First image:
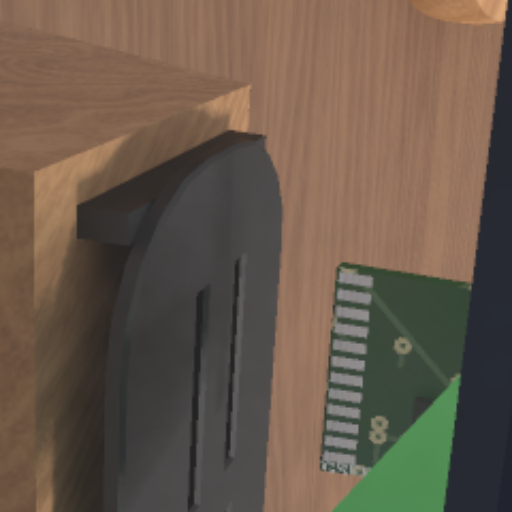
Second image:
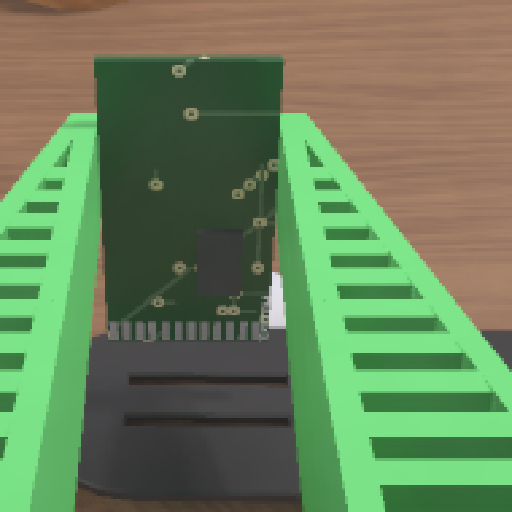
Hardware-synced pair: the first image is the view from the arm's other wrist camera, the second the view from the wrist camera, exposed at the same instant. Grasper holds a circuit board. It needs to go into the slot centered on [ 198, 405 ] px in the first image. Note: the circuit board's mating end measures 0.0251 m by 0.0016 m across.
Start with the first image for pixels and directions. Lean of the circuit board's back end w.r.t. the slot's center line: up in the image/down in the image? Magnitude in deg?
1.2° down
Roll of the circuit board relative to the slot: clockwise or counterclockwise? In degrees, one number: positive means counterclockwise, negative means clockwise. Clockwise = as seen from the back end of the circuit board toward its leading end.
0.8
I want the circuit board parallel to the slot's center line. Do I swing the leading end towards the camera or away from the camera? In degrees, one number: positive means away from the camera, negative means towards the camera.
-1.6
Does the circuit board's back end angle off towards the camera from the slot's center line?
Yes
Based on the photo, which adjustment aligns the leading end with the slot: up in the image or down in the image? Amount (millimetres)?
6 mm down
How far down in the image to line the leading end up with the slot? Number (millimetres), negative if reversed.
6
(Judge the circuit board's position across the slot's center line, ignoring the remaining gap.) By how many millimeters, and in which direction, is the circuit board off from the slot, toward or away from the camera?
3 mm away from the camera
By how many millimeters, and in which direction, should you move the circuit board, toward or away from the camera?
3 mm toward the camera
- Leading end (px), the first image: (329, 368)
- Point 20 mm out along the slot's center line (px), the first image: (389, 431)
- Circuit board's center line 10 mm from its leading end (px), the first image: (419, 382)
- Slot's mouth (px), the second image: (207, 419)
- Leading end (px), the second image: (188, 338)
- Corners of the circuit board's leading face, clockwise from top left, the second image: (108, 334), (267, 335), (268, 341), (107, 341)
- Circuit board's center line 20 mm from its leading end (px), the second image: (188, 235)
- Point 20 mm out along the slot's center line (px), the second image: (208, 320)
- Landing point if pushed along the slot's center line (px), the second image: (188, 394)
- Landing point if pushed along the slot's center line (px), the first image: (222, 353)
